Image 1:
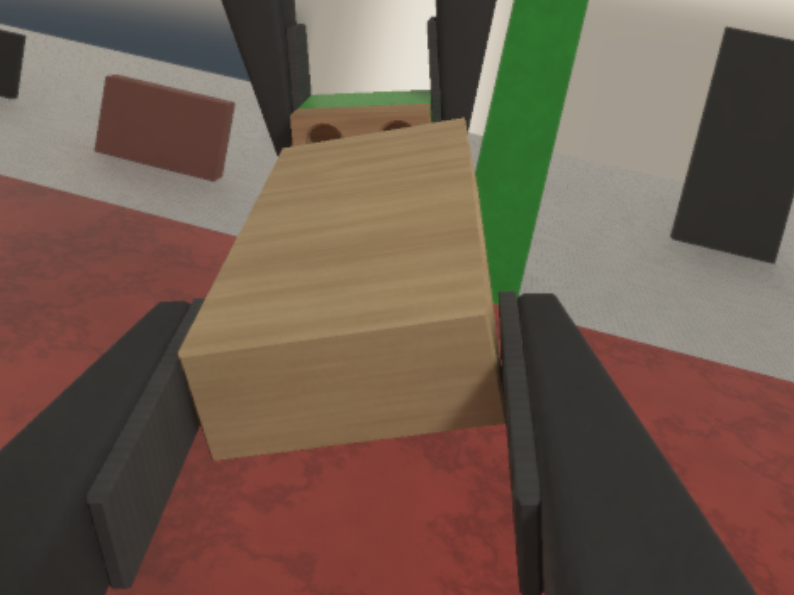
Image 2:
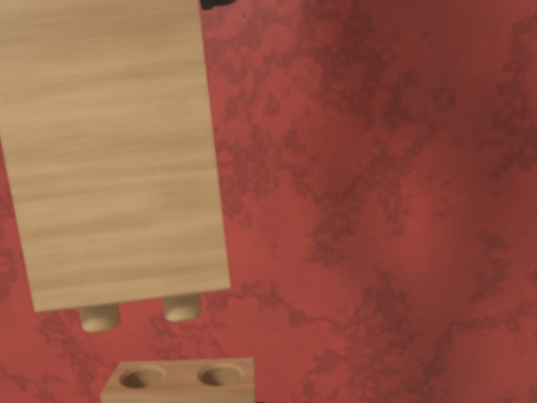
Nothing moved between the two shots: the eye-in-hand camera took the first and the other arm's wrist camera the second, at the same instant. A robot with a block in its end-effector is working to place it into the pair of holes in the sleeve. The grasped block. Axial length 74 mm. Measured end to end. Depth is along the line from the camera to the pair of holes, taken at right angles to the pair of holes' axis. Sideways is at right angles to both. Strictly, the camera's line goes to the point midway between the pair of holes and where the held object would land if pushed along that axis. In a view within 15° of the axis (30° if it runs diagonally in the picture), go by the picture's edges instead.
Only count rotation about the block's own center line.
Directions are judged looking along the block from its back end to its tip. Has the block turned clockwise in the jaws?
No
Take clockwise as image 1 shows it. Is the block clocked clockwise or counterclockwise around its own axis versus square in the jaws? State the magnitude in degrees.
7 degrees counterclockwise
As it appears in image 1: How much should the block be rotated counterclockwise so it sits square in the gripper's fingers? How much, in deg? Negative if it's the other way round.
-7
